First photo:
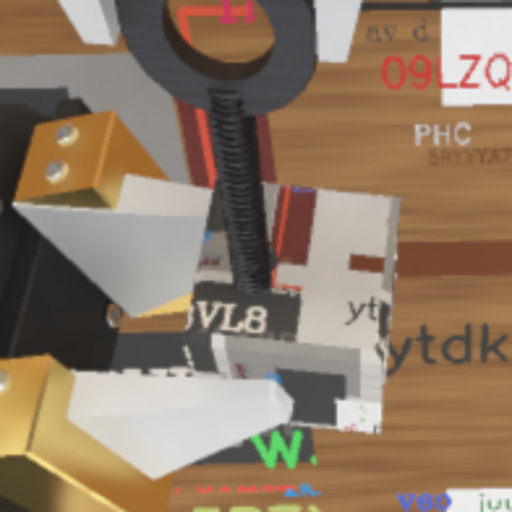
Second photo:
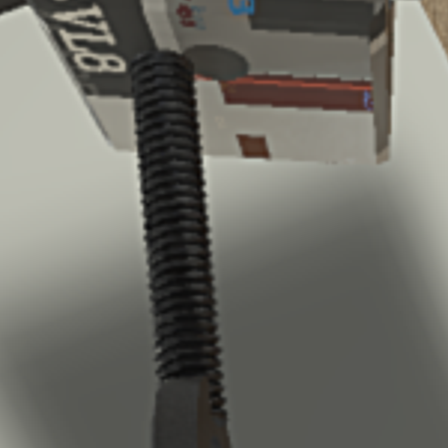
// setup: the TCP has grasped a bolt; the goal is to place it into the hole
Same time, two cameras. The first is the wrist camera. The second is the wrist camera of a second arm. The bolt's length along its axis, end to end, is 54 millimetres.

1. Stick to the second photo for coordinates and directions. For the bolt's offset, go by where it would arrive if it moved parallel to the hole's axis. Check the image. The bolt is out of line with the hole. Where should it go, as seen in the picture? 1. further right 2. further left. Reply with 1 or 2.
1
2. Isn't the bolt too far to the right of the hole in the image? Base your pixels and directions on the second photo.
No
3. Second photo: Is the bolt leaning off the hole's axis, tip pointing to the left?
Yes
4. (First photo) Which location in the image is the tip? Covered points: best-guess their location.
[253, 283]
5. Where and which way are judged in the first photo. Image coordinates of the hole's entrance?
[258, 259]
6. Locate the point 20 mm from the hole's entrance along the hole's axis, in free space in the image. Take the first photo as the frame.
[243, 170]
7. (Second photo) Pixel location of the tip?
[161, 65]
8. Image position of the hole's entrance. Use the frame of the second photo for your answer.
[215, 63]
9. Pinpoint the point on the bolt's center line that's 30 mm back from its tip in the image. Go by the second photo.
[190, 372]
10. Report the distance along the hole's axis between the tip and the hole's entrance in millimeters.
0.6 mm
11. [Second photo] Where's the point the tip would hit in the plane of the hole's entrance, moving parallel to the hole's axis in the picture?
[162, 59]
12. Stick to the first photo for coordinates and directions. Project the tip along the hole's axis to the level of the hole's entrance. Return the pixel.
[253, 285]
